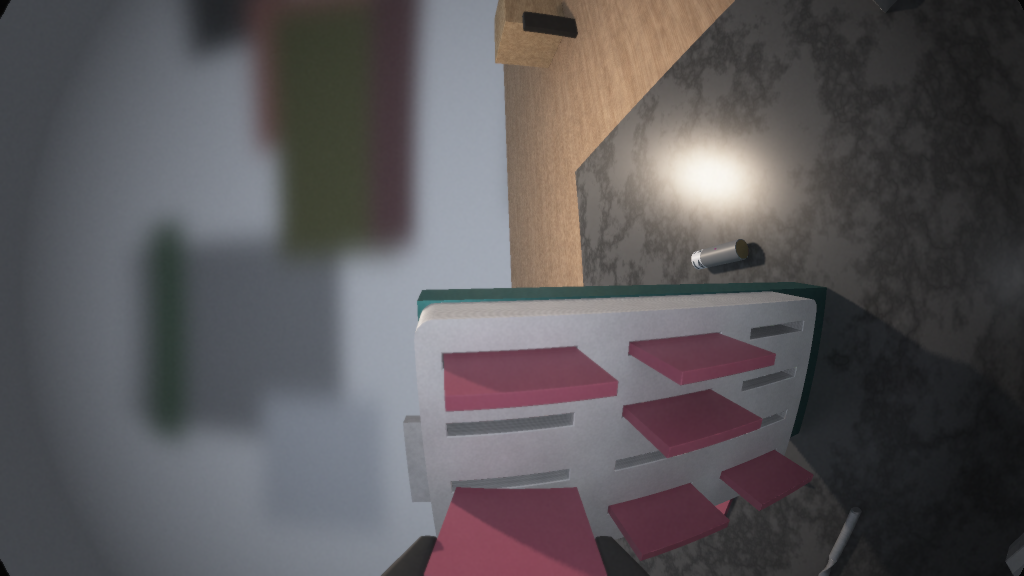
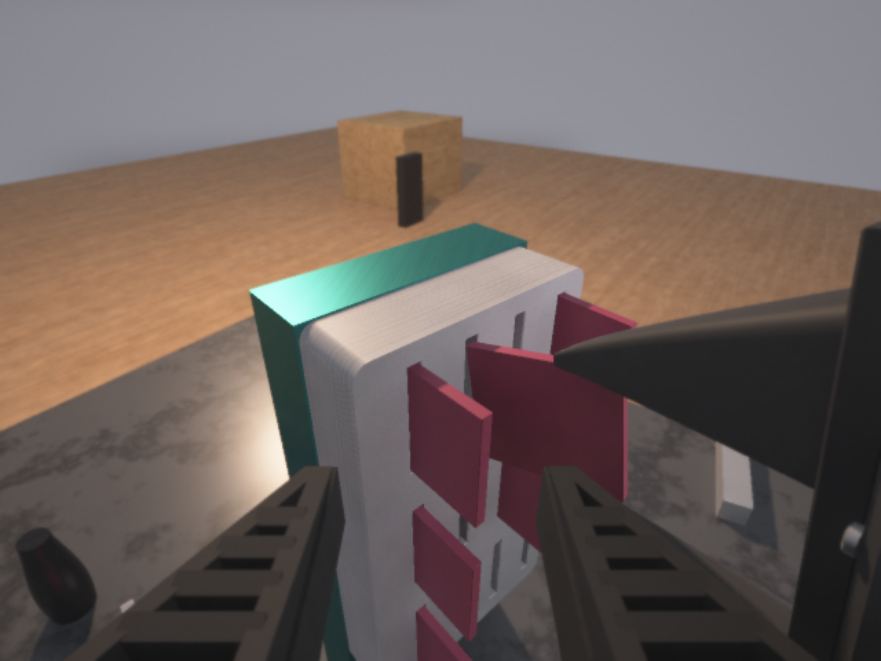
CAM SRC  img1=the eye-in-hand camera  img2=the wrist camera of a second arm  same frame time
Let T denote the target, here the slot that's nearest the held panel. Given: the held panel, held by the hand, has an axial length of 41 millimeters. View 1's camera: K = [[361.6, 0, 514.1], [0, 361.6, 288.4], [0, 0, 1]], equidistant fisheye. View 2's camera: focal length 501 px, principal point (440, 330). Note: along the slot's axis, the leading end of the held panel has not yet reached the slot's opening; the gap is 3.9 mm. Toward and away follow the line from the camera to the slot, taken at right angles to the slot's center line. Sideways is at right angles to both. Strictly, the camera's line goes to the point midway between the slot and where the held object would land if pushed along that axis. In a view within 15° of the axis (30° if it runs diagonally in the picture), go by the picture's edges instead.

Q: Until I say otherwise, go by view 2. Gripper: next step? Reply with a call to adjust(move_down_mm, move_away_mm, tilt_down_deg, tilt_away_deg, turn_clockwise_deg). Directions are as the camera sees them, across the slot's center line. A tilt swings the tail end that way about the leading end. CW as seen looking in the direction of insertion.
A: adjust(-1.3, 0.5, 16, 0, -1)
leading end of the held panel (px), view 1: (516, 493)
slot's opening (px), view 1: (512, 482)
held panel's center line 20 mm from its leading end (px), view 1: (516, 530)
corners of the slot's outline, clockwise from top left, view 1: (451, 482), (569, 469), (568, 479), (452, 492)
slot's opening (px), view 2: (469, 390)
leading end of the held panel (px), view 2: (476, 400)
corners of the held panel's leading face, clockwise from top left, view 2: (465, 346), (472, 341), (485, 448), (479, 454)
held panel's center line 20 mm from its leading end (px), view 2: (542, 417)
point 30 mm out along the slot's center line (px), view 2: (556, 447)
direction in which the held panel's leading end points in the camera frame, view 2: [-0.79, -0.13, 0.60]
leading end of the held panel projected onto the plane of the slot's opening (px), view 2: (466, 393)
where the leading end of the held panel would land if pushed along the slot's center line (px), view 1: (514, 485)

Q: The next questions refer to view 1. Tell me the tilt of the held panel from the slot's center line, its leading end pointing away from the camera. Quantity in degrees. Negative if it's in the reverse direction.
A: 14

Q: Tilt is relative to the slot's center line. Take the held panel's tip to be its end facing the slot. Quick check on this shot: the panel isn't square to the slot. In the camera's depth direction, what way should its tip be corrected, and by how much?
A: Toward the camera, 14°
